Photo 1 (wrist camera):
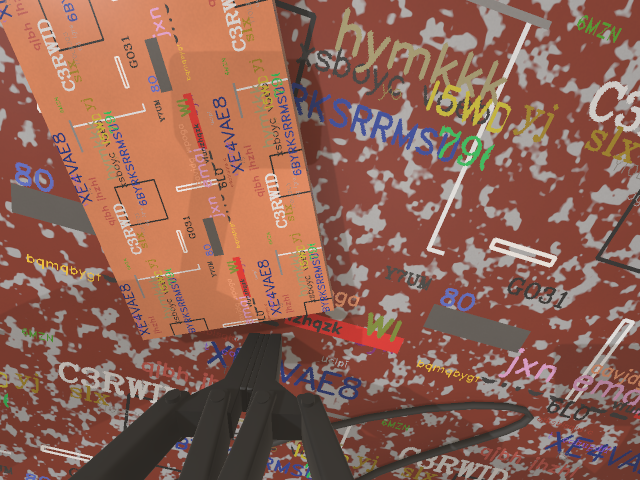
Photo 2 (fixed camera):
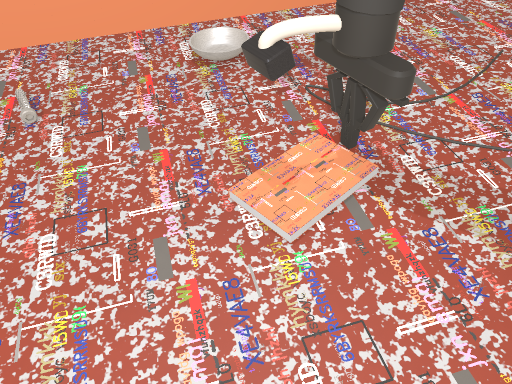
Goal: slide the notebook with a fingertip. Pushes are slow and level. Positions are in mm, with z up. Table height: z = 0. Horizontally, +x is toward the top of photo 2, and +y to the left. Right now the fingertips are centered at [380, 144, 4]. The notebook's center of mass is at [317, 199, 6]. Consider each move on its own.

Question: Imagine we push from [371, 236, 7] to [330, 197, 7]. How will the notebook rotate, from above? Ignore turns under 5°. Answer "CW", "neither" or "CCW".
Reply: CW

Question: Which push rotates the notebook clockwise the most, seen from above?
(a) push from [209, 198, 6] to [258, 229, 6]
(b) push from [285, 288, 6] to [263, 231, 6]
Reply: (a)

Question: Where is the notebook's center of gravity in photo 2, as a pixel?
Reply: [304, 181]

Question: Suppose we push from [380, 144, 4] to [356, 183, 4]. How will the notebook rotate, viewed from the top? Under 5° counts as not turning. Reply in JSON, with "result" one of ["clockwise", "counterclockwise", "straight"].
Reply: {"result": "counterclockwise"}

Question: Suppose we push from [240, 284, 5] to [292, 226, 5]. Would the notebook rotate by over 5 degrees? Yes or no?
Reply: No

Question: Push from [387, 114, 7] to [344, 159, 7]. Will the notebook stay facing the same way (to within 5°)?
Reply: Yes.
